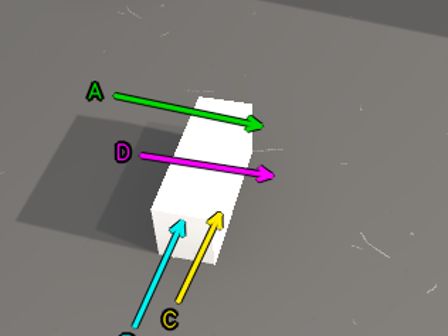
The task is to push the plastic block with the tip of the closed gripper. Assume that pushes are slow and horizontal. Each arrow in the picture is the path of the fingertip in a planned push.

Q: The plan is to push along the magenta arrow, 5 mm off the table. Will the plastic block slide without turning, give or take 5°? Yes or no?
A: No
